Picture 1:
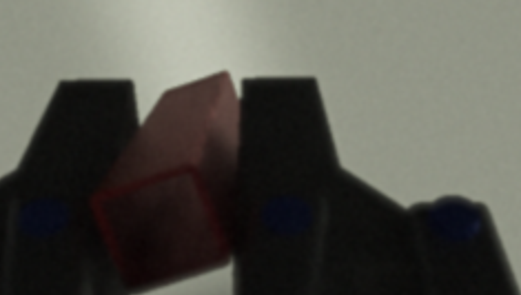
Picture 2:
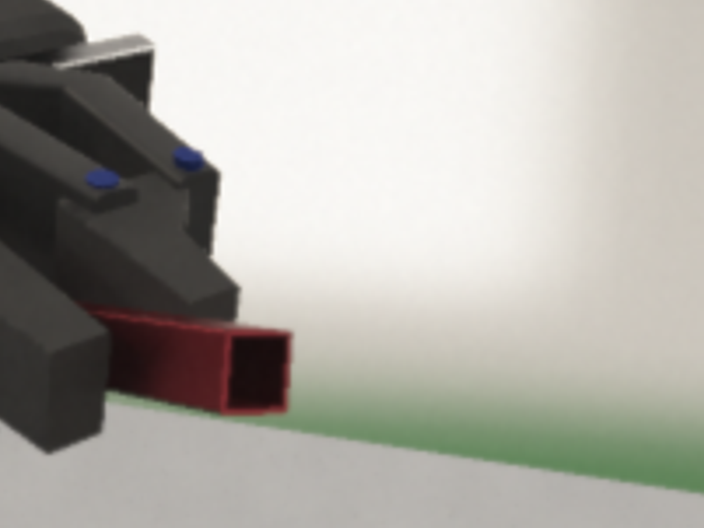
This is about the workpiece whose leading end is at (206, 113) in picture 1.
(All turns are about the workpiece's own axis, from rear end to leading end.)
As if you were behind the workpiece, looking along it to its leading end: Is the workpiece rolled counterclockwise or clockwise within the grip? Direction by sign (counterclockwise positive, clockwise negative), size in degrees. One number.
18.1

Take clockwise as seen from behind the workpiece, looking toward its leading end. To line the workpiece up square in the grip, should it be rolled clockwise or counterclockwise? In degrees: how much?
18.1° clockwise

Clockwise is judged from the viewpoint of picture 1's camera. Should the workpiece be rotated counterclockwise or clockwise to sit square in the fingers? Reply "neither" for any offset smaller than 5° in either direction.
clockwise
